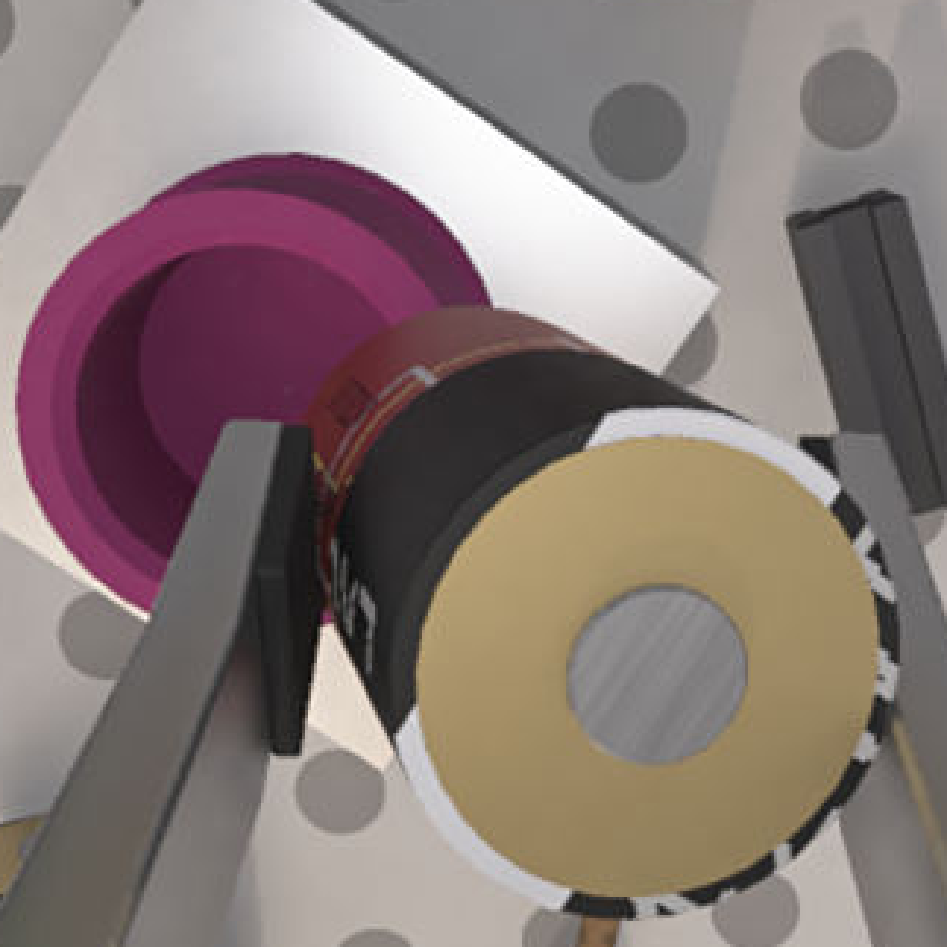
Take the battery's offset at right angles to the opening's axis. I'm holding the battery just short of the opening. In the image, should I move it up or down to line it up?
up
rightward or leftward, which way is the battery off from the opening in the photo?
rightward
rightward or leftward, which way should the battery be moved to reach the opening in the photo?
leftward
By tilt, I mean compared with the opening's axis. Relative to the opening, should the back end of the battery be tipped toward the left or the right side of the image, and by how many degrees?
Toward the left side, 13.3 degrees
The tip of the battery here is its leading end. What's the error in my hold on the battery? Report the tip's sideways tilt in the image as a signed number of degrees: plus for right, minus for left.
-13.3°
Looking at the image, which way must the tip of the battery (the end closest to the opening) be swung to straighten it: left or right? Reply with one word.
right
